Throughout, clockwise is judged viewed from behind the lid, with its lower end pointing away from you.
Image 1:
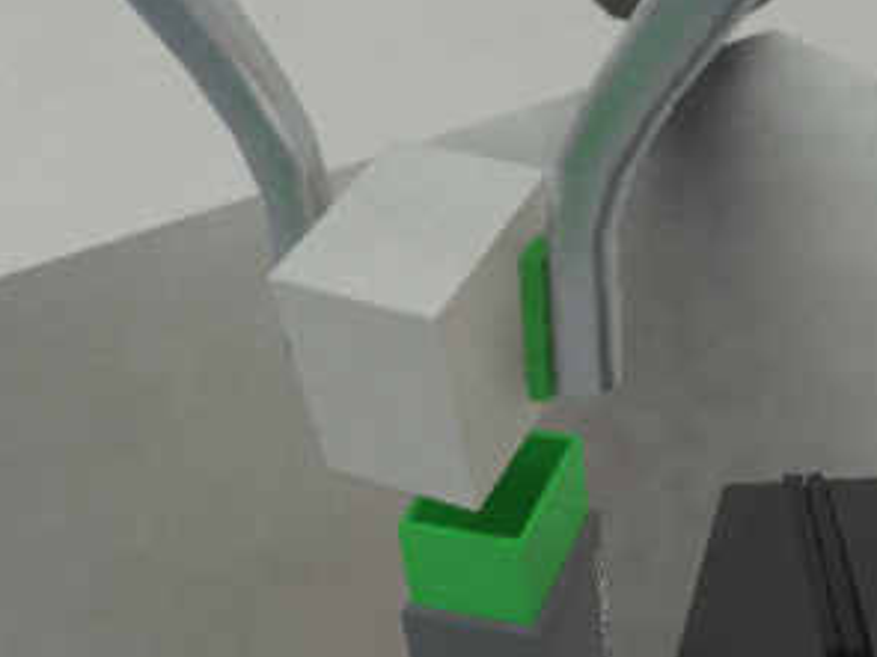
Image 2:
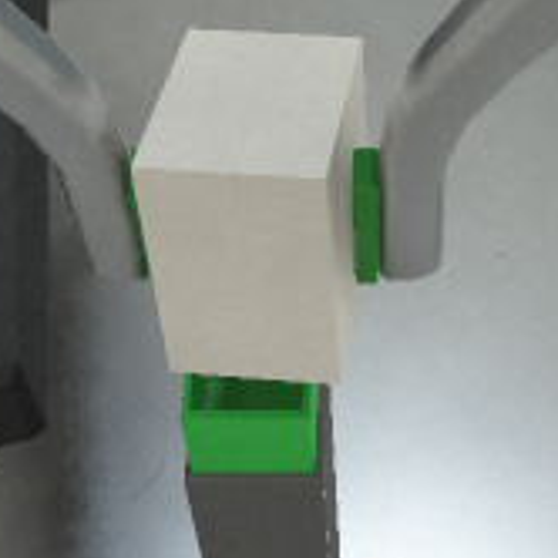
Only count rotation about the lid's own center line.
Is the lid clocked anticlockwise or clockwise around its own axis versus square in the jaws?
Clockwise
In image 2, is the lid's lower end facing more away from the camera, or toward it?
Away
